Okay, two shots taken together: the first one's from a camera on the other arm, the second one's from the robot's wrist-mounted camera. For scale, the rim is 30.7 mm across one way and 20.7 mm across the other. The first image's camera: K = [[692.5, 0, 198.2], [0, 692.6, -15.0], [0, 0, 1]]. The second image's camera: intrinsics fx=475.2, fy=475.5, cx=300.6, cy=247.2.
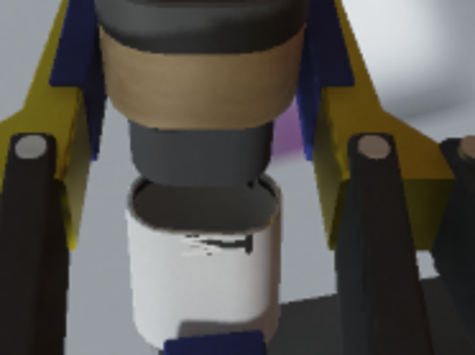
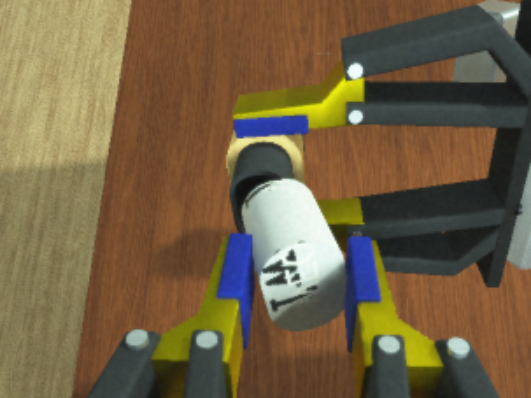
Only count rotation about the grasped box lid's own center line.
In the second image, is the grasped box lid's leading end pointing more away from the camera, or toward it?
away
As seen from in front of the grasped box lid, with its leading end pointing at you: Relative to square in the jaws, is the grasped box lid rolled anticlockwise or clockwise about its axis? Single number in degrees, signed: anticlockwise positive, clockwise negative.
-10.4
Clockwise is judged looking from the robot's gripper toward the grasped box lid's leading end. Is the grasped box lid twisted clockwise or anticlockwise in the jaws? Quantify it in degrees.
anticlockwise, 10.4 degrees
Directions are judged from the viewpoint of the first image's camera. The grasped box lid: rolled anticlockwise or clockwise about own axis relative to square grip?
clockwise
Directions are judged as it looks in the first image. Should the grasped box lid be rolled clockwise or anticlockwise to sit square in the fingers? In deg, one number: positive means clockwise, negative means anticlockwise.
-10.4
